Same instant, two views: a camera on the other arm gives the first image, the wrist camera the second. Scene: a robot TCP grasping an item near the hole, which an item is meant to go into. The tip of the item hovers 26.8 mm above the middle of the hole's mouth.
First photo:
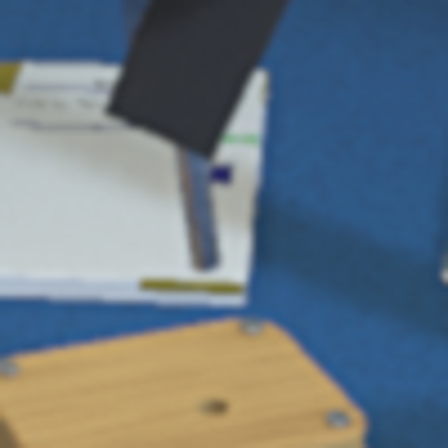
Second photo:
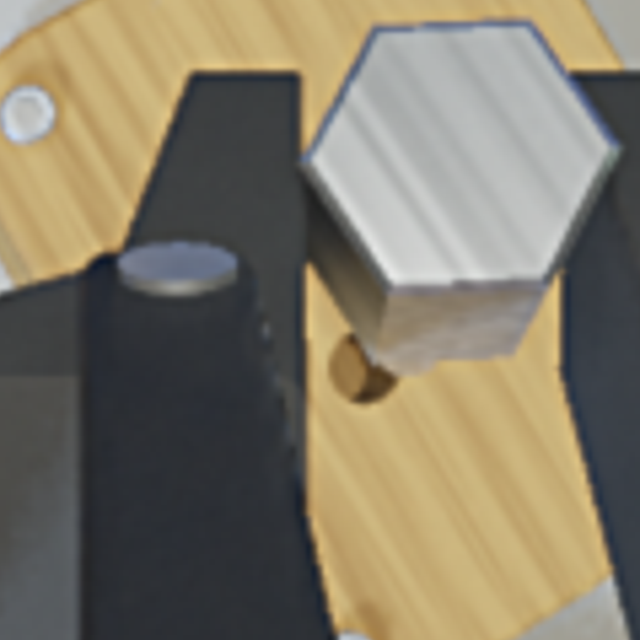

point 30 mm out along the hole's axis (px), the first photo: [217, 240]
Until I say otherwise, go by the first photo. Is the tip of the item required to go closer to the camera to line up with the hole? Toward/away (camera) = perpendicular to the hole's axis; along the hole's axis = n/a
no
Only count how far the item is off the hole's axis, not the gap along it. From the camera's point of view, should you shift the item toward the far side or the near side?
The far side
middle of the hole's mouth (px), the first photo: [212, 406]
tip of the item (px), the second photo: [409, 337]
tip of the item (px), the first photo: [206, 264]
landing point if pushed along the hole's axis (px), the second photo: [337, 349]
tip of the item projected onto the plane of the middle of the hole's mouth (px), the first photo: [202, 412]
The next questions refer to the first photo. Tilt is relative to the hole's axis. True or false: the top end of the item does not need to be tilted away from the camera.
False
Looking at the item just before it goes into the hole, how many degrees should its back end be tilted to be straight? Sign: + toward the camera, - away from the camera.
-8°
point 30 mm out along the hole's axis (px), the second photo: [451, 357]
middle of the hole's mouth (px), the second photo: [364, 367]
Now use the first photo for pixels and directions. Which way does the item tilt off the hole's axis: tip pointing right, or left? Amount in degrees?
8° right
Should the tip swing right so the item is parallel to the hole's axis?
no
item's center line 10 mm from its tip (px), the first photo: [198, 209]
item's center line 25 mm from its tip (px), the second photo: [428, 269]
